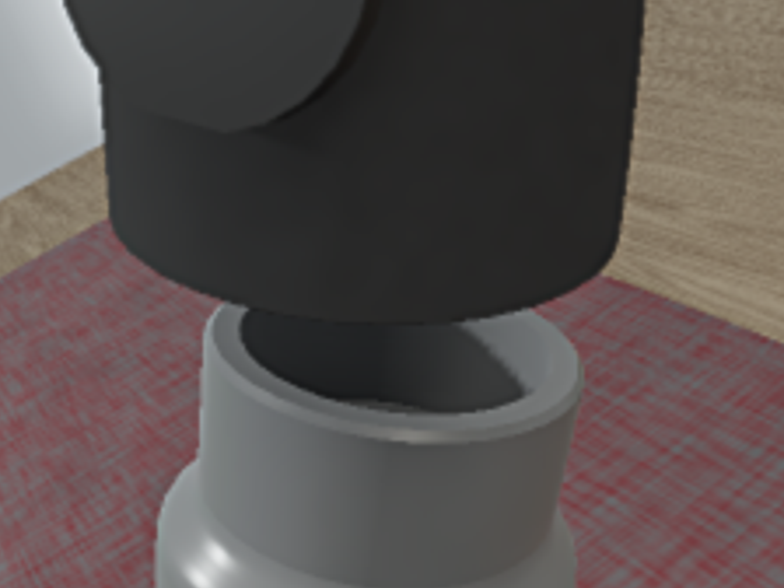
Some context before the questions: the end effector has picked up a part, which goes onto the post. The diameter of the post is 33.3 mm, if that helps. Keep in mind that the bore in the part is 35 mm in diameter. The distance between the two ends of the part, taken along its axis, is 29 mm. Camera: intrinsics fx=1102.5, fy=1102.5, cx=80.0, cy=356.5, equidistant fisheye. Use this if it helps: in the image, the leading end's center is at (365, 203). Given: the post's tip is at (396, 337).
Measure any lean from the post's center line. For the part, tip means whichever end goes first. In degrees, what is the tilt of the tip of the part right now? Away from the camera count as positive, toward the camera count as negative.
+5°
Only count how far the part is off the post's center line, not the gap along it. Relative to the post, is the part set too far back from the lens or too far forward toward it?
Too far forward toward the lens, 6.5 mm.
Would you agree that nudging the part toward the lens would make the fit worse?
Yes
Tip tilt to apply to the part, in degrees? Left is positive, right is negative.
+2°
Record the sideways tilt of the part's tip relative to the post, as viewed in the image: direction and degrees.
Right, 2°
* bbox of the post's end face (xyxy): [211, 268, 578, 430]
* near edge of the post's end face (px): (389, 427)
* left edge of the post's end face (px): (214, 316)
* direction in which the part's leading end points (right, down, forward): [0.08, 0.86, 0.50]
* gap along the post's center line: 13.7 mm
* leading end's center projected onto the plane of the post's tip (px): (349, 365)
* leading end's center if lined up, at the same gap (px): (412, 183)
